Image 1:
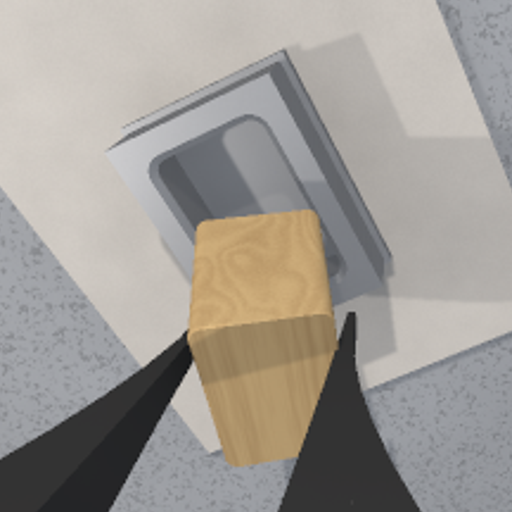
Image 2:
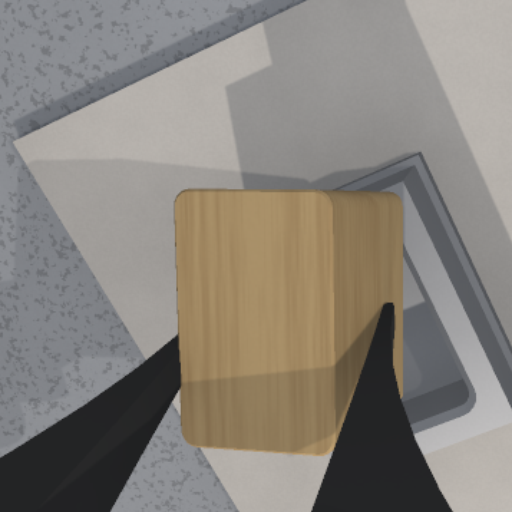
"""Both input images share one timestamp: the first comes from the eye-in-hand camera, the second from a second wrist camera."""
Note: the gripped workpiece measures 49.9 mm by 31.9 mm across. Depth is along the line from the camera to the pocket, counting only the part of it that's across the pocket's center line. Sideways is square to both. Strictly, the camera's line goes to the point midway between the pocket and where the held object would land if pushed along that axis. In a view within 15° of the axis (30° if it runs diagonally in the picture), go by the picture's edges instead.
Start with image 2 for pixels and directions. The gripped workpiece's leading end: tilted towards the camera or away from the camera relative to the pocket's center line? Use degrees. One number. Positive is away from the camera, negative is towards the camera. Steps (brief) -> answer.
Leading end at (338, 297)
30 mm back along its center line: (281, 314)
If it were straight, that would be at (305, 347)
The difference has a component of 15.5 px towards the camera
At about 4.47 px/mm, that's 15.5 / 4.47 = 3.5 mm
Its back end leans asin(3.5 / 30) = 7° that way, so its leading end points away from the camera
Final answer: 7
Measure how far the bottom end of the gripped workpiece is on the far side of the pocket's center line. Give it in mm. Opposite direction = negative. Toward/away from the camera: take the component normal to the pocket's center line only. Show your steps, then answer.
Image 2: leading end at (338, 297), pocket at (372, 342)
Image 1: leading end at (270, 287), pocket at (252, 223)
Let g be the gap along the axis, d the offset away from image 2's camera, and s the offset to the right in image 2
s ≈ -12.3 mm
In image 2 it looks -6.2 mm out along the axis: 0.43 g + 0.9 d + 0.06 s = -6.2
In image 1 it looks 14.1 mm out along the axis: 0.41 g - 0.91 d + 0.01 s = 14.1
Solving: g = 10.3 mm, d = -11.0 mm
Final answer: -11.0
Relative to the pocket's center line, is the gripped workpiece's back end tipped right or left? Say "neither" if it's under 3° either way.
left
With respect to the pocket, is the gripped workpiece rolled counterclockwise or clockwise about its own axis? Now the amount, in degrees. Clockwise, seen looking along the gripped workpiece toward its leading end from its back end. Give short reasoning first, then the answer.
Across its leading end, its midline runs from (337, 193) to (340, 399)
Matched to the pocket, that would run from (300, 200) to (377, 393)
So it's rolled about 22° clockwise
Final answer: clockwise, 22°
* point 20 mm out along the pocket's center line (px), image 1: (238, 251)
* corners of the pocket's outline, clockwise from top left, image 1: (149, 167), (256, 117), (344, 273), (248, 315)
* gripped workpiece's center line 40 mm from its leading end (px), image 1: (276, 391)
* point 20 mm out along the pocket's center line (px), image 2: (356, 376)
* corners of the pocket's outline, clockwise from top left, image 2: (266, 277), (386, 227), (473, 404), (359, 447)
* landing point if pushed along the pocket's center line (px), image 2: (348, 283)
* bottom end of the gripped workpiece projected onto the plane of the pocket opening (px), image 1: (276, 271)
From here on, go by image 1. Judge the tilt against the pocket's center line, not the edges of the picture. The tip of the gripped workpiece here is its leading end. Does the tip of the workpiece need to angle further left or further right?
Further right
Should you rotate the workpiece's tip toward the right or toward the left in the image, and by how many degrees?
Toward the right, 14°
